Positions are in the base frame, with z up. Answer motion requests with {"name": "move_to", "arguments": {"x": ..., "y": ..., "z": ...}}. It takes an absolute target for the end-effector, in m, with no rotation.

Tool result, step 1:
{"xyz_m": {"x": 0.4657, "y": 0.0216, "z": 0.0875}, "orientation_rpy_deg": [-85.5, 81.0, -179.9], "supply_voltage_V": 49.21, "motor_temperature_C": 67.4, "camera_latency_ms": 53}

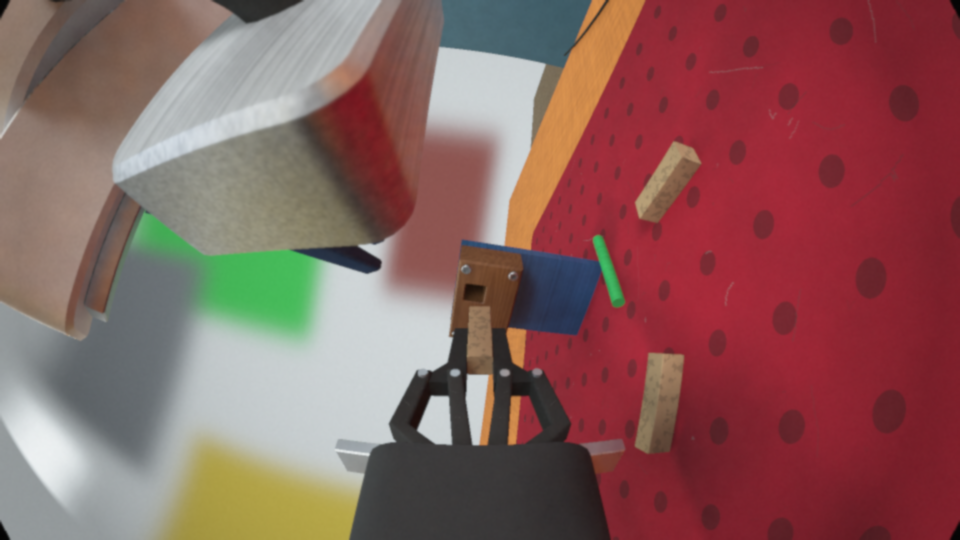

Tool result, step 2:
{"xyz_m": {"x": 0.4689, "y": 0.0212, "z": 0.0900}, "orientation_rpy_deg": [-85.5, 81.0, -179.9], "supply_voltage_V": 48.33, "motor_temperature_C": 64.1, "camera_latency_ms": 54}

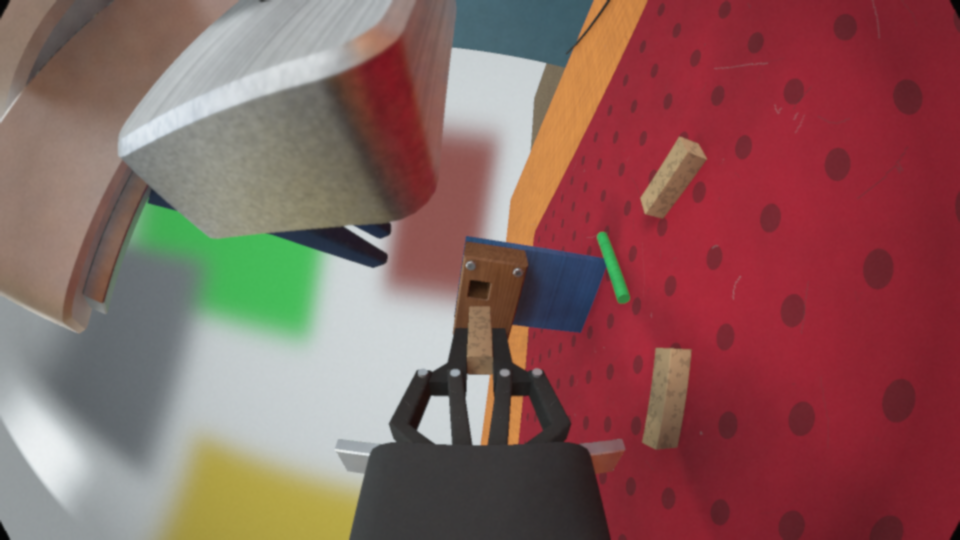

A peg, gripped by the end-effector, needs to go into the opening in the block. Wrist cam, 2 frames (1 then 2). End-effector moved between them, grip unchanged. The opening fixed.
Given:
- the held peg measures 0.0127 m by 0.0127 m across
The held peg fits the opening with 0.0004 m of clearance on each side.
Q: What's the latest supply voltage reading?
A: 48.33 V
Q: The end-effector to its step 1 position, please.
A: {"name": "move_to", "arguments": {"x": 0.4657, "y": 0.0216, "z": 0.0875}}
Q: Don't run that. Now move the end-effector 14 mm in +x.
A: {"name": "move_to", "arguments": {"x": 0.4829, "y": 0.0212, "z": 0.0900}}
